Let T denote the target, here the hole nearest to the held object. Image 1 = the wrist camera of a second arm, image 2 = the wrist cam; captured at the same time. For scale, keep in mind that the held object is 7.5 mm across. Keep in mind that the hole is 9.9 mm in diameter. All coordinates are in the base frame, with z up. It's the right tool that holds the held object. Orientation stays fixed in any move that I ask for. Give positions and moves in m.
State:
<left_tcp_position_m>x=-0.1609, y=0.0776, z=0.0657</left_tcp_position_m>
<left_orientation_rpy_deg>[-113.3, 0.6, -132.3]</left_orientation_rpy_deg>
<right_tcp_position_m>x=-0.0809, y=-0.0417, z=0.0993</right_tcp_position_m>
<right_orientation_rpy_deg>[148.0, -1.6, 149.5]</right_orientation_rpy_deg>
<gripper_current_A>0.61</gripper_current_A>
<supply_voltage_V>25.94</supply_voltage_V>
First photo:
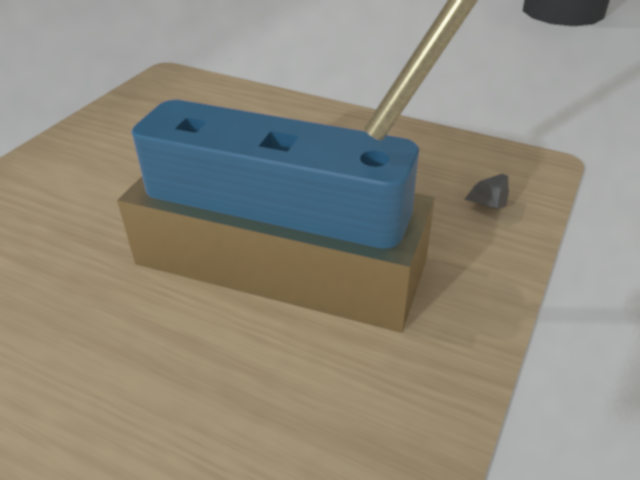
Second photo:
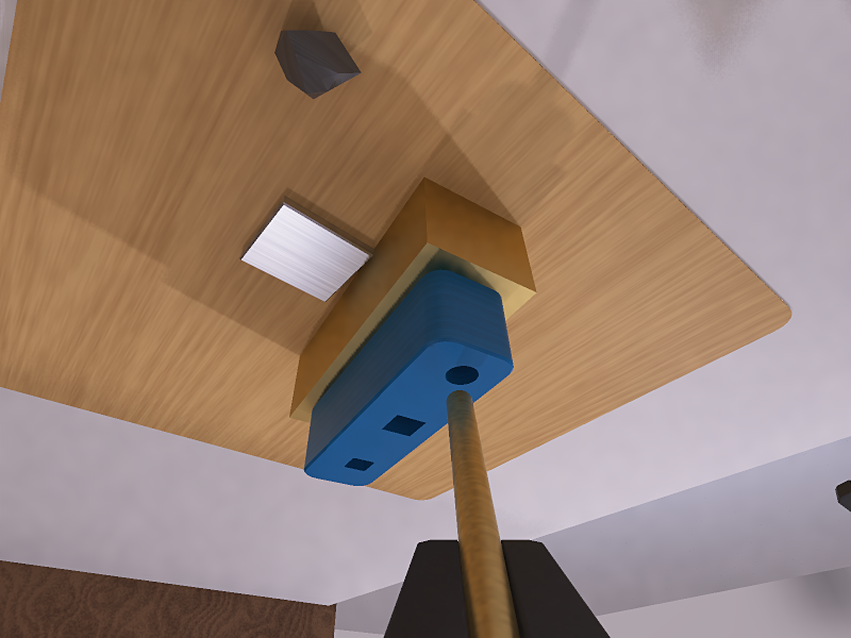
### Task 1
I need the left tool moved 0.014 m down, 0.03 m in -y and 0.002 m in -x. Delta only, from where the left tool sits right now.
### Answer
x=-0.0020, y=-0.0300, z=-0.0140
